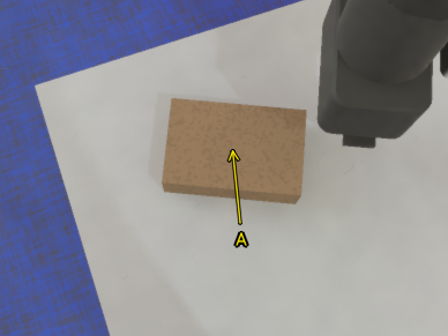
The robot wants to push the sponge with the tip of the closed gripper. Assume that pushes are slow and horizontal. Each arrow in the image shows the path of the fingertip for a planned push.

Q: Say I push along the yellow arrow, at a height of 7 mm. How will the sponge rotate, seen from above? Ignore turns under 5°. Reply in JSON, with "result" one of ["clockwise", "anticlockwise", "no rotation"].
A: {"result": "no rotation"}
